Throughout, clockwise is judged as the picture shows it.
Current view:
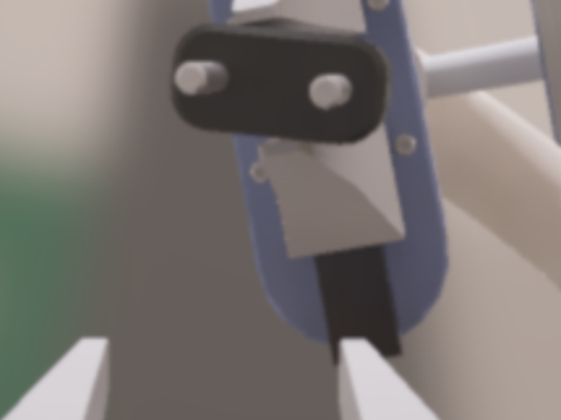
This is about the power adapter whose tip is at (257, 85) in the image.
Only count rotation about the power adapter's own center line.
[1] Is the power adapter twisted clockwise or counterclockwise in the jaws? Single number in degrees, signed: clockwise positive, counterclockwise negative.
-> 17

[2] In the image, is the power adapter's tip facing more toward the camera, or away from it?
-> toward

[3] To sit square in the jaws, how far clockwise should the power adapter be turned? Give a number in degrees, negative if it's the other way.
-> -17
